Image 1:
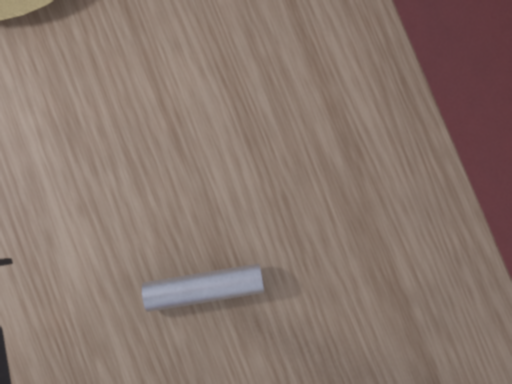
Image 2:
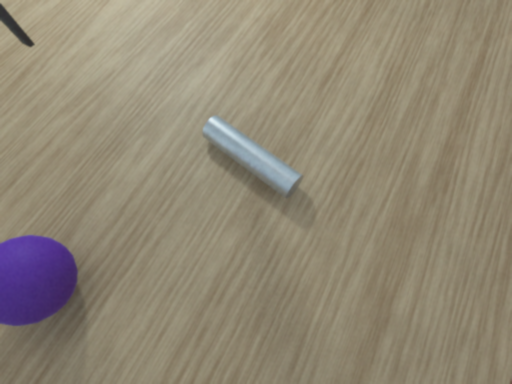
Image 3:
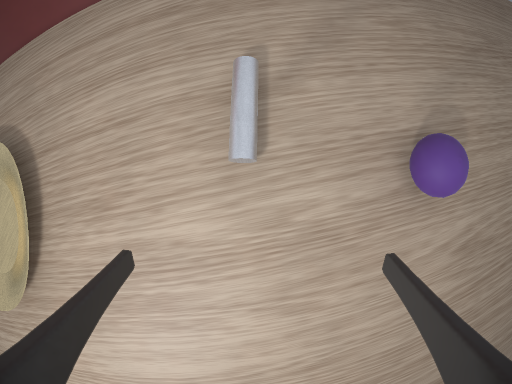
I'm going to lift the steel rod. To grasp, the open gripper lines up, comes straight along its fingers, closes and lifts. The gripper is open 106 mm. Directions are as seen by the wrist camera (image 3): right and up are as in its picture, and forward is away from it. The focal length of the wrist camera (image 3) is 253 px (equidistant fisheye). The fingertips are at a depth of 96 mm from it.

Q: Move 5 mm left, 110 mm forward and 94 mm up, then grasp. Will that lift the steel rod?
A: Yes

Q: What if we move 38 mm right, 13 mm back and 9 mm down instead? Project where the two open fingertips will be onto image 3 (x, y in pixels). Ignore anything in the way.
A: [215, 296] and [462, 277]

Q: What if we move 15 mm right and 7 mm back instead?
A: [157, 266] and [419, 262]

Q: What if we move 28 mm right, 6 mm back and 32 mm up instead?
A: [189, 182] and [443, 187]

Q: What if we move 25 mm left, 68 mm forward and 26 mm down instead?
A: [148, 267] and [299, 273]

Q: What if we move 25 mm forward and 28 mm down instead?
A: [159, 296] and [356, 299]

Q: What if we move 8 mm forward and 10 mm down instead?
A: [142, 276] and [373, 279]

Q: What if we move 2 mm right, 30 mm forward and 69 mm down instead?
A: [173, 353] and [348, 354]

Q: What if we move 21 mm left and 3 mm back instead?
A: [91, 255] and [340, 267]
